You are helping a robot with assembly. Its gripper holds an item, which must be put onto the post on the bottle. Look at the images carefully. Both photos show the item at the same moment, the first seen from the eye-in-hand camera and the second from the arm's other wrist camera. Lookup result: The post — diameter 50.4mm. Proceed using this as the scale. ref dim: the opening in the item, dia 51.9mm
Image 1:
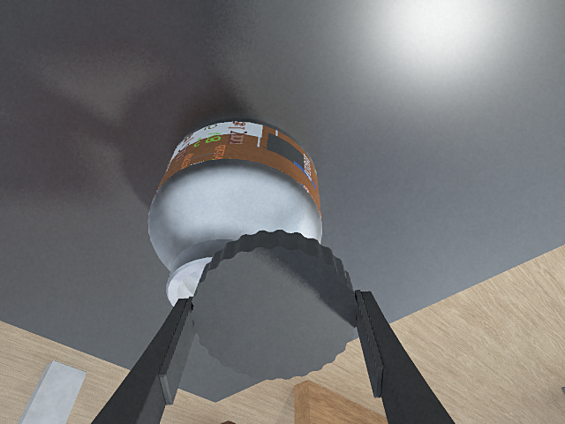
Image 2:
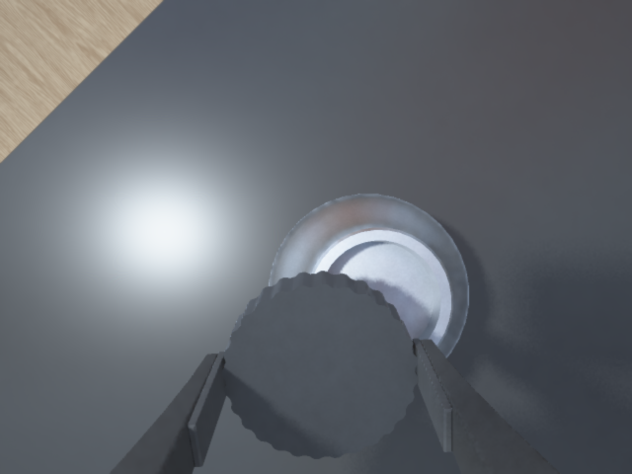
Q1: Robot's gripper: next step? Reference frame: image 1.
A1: Swing the item's back end 17° farther from the camera, pivoting on its leading end. Move the item 19 mm left and 18 mm farther from the camera. Then slide it straight on.
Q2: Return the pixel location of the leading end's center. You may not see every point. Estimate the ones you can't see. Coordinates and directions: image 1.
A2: [275, 298]
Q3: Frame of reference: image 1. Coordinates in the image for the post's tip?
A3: [226, 299]
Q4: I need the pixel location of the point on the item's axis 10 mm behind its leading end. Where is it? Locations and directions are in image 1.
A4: [274, 316]
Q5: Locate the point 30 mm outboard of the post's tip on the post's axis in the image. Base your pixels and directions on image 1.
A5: [216, 369]
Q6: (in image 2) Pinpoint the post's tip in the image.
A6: [380, 301]
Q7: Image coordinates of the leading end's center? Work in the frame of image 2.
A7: [319, 356]
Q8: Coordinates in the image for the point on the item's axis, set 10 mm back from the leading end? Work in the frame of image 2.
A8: [319, 373]
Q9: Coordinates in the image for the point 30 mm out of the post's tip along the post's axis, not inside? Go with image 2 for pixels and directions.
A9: [394, 311]
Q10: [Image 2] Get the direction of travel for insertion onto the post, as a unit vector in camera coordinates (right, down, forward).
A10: [0.02, 0.04, 1.00]
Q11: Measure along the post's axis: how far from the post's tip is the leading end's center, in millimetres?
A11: 11 mm
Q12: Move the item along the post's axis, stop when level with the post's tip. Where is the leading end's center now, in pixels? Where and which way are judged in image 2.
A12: [319, 349]
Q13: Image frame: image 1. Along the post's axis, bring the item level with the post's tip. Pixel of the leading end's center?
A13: [276, 274]
